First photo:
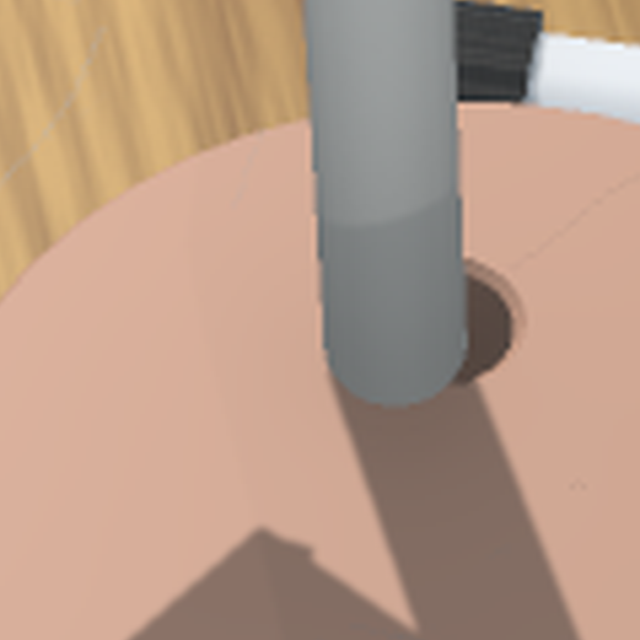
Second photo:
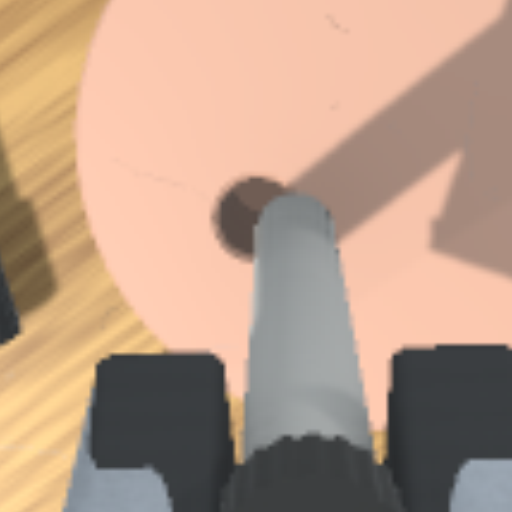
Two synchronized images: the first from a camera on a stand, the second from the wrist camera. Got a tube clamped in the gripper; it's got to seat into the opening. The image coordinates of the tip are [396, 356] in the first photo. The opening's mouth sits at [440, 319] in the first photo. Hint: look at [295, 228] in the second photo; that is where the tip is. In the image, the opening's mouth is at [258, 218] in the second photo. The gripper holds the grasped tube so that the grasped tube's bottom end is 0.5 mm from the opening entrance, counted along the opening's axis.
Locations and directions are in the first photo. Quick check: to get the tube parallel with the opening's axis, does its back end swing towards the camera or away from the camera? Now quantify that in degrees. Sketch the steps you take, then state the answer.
If it were straight, the tube would be seen about 40° from end-on
It's seen about 41° from end-on
Its back end leans 41 - 40 = 1° away from the camera, so its tip points towards the camera
=> Towards, 1°

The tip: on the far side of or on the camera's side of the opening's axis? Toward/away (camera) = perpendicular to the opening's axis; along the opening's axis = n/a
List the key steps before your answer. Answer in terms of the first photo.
Tip at [396, 356], opening at [440, 319]
Gap along the axis ≈ 0.5 mm
Pushed straight in, it lands at [395, 361]
Its miss has a component of 44.7 px towards the camera
Scale that way ≈ 12.05 px/mm
Offset = 44.7 / 12.05 = 3.7 mm
=> Camera's side

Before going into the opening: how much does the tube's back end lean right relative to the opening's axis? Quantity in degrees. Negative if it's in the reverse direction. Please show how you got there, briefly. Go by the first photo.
Tip at [396, 356]
30 mm back along its center line: [379, 34]
If it were straight, that would be at [416, 40]
The difference has a component of 36.4 px left
At about 16.51 px/mm, that's 36.4 / 16.51 = 2.2 mm
Its back end leans asin(2.2 / 30) = 4° that way, so its tip points right
=> -4
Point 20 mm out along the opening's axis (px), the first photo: [454, 111]
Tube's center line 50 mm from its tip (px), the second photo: [304, 382]
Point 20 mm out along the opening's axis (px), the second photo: [251, 249]
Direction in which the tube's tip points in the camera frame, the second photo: [0.00, -0.44, 0.90]
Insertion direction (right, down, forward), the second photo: [0.02, -0.38, 0.93]
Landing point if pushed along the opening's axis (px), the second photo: [295, 228]

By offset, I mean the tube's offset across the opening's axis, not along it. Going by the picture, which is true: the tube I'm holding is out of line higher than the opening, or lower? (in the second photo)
lower

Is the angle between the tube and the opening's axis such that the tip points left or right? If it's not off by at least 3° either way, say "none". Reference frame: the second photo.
none
